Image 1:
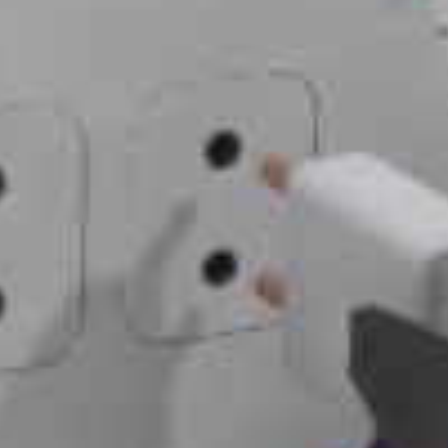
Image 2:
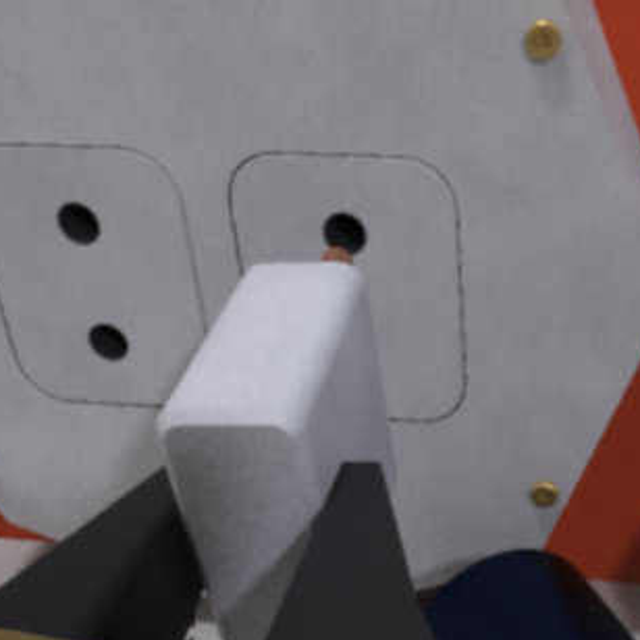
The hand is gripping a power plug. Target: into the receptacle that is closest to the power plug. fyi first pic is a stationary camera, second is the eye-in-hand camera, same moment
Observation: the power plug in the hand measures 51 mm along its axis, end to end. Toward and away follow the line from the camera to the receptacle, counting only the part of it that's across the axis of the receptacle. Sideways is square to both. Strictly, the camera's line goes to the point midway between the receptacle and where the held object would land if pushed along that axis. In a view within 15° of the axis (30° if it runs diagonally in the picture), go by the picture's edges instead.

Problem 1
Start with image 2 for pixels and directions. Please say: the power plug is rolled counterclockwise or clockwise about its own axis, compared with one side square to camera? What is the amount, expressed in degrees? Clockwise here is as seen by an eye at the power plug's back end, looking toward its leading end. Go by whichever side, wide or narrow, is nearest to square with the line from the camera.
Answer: 28 degrees counterclockwise

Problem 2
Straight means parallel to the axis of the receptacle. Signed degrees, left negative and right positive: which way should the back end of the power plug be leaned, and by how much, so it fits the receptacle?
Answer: -3°

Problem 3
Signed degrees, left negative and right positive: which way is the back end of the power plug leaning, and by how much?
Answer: +3°

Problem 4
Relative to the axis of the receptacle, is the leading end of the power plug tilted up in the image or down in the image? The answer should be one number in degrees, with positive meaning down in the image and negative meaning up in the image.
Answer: -3

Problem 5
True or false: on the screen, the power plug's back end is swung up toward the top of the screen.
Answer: False

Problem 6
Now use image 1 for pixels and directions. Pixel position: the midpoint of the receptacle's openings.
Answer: [221, 209]

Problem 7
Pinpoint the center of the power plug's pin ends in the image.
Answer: [265, 225]

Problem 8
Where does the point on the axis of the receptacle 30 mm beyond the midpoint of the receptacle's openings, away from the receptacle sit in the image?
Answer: [320, 269]

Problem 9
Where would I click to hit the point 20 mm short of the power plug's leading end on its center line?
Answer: [338, 271]

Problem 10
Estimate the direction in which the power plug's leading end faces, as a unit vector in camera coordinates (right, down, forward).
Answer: [-0.54, -0.39, 0.75]

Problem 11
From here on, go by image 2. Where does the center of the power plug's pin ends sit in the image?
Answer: [349, 323]

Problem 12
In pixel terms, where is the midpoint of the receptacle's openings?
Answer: [351, 296]

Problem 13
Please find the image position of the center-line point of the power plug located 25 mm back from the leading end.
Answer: [310, 419]

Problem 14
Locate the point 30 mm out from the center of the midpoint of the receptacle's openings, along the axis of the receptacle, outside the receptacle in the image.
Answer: [291, 391]

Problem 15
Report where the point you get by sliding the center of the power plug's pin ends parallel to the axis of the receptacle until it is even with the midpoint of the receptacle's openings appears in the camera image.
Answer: [365, 296]

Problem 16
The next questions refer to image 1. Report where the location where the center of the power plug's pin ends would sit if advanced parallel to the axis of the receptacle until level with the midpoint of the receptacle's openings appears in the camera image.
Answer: [234, 206]
